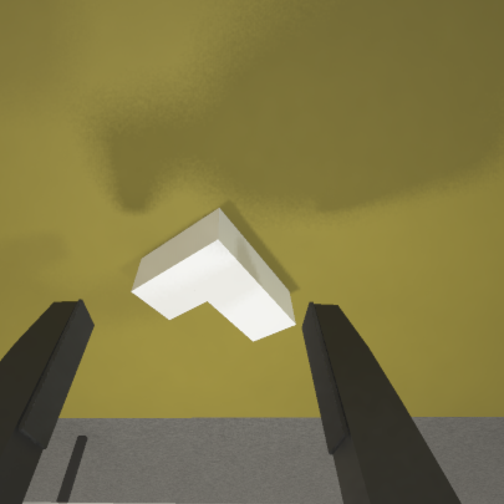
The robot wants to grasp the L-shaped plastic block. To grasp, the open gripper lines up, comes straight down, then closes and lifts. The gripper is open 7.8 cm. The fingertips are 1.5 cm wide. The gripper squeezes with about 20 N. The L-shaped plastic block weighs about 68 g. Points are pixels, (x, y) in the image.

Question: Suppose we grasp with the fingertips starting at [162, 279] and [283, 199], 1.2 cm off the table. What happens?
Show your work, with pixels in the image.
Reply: Way in: a finger hits the L-shaped plastic block at [166, 305].
Answer: A finger hits the L-shaped plastic block on the way in.
